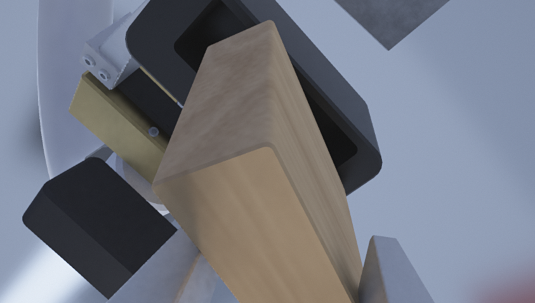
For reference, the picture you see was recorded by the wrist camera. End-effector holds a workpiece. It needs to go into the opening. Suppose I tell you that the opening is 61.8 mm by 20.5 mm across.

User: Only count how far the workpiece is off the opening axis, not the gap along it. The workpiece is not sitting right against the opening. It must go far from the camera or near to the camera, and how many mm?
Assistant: Near to the camera, by 3.7 mm.

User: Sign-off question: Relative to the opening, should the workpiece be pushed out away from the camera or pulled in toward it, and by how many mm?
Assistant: In toward the camera, 3.7 mm

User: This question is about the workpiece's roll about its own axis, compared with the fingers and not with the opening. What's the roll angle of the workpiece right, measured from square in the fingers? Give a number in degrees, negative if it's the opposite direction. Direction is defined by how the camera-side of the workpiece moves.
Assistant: -27

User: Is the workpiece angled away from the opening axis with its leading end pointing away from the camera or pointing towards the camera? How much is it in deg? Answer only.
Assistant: 6° towards

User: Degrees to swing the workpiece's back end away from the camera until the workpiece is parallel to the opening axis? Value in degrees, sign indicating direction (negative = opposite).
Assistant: -6

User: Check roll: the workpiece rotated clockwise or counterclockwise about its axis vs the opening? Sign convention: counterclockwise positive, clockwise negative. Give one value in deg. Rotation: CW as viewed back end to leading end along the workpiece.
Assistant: -21

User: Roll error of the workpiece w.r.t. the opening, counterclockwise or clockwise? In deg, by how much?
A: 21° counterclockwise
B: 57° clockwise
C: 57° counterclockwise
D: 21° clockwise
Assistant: D

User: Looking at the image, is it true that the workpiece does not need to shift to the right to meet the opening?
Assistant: Yes

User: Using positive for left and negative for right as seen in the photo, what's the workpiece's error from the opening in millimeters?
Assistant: -7.0 mm

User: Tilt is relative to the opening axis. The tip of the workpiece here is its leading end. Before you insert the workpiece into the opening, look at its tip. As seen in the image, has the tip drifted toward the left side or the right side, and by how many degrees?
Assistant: The left side, 9 degrees
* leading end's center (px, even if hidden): (283, 128)
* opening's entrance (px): (268, 100)
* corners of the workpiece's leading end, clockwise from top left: (207, 48), (271, 20), (343, 191), (292, 207)
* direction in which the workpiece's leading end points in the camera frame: [0.01, -0.56, 0.83]
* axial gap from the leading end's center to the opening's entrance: 7.8 mm
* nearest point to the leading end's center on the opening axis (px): (264, 108)
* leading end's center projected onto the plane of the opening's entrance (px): (286, 118)
